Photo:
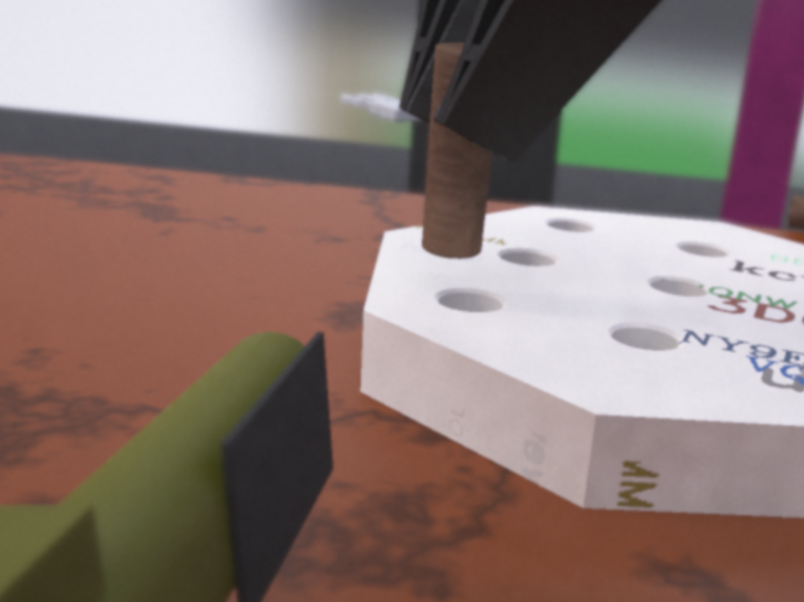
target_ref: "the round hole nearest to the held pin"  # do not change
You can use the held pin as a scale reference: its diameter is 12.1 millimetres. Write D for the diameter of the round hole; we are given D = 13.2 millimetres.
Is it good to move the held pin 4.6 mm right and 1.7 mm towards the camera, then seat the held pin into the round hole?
No. Tilt the held pin's top 7° away from the camera, pivoting on its leading end. Then make that move, and guide it straight in.
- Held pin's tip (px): (451, 246)
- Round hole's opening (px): (470, 299)
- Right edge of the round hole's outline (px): (503, 302)
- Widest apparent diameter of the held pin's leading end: 61 px
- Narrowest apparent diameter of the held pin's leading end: 23 px
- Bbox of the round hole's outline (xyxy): [438, 289, 503, 311]
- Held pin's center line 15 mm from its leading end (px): (458, 175)
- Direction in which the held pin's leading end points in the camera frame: [-0.13, 0.88, 0.46]
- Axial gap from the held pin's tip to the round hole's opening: 10.3 mm
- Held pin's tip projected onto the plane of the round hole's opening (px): (448, 295)
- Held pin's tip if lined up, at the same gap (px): (474, 251)
